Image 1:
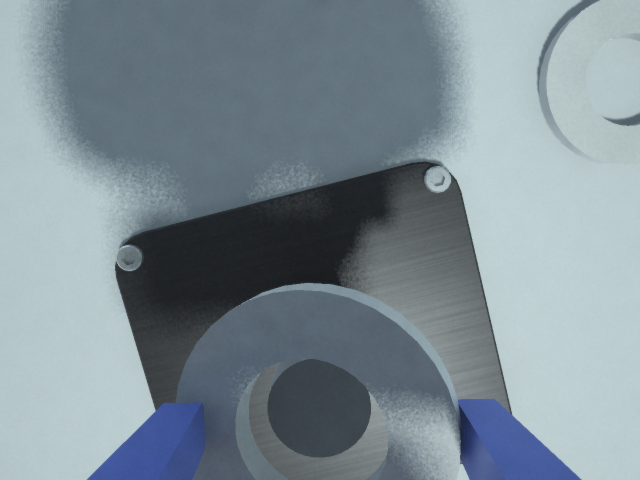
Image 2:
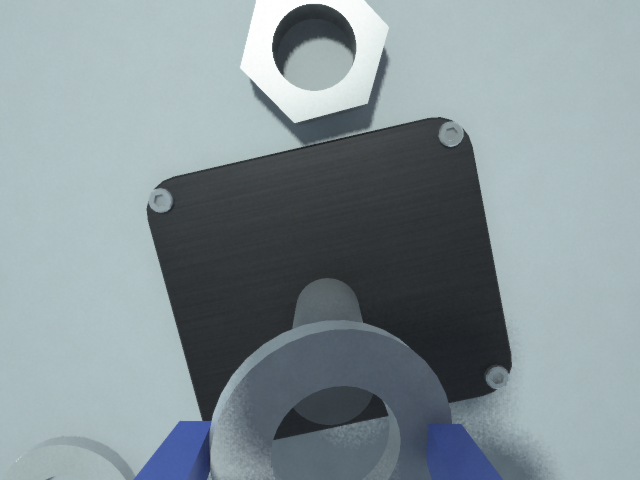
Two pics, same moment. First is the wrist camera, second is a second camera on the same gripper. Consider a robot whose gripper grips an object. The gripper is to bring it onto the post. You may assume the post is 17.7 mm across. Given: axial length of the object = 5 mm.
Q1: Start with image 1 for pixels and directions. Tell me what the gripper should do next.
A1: Tilt the object's back end 14° right, pivoting on its leading end. Move the object 3.9 mm to the far side. Then slide it straight on.
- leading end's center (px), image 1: [318, 419]
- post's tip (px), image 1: [319, 408]
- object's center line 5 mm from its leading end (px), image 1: [309, 434]
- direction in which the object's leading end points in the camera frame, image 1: [0.24, -0.11, 0.96]
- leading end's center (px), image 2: [329, 434]
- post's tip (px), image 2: [329, 381]
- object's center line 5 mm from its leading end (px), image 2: [336, 449]
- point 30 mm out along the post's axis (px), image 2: [331, 462]
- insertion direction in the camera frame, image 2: [0.01, -0.15, 0.99]
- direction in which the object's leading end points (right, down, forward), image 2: [-0.23, -0.15, 0.96]
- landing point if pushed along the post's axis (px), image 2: [328, 401]
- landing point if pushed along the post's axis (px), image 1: [319, 386]
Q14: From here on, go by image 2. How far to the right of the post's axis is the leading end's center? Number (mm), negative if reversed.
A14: -0.3
